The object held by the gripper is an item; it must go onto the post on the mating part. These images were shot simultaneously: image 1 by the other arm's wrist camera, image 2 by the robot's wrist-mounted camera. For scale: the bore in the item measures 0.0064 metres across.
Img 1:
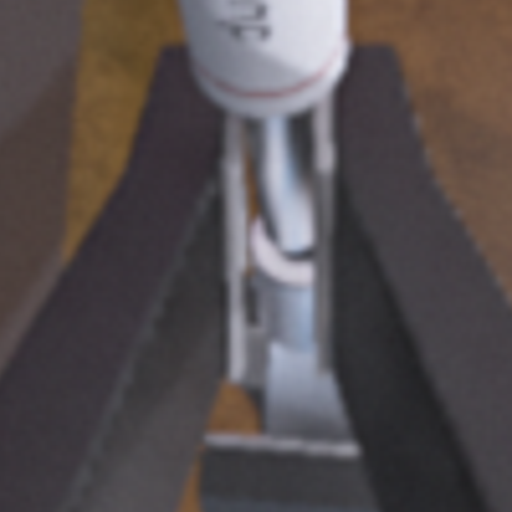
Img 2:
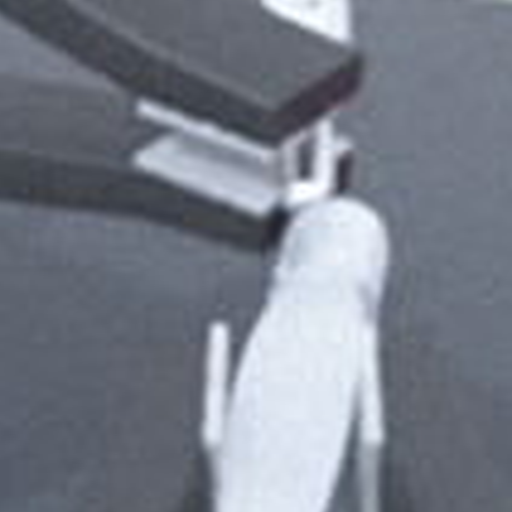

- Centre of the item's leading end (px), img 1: (304, 238)
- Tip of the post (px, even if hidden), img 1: (291, 228)
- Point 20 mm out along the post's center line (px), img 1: (300, 299)
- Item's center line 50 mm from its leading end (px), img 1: (320, 434)
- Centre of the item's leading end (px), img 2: (337, 244)
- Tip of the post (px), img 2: (309, 210)
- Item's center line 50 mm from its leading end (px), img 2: (283, 493)
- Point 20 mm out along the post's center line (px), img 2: (311, 291)
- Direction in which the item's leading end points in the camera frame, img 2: [0.13, -0.49, 0.86]
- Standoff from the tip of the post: 0.0099 m
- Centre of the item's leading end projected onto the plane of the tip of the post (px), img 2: (335, 206)
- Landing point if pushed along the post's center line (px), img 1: (299, 200)
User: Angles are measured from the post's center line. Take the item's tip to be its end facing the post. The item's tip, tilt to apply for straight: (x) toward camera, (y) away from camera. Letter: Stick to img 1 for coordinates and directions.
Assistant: x
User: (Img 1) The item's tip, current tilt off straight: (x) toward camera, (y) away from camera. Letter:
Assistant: y
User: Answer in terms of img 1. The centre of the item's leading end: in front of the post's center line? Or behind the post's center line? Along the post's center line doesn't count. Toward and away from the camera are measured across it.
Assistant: Behind
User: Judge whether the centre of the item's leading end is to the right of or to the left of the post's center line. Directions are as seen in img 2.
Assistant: Right
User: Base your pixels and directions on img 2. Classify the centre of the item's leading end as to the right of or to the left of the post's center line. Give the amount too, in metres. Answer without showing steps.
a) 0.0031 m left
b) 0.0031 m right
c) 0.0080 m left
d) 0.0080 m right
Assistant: b
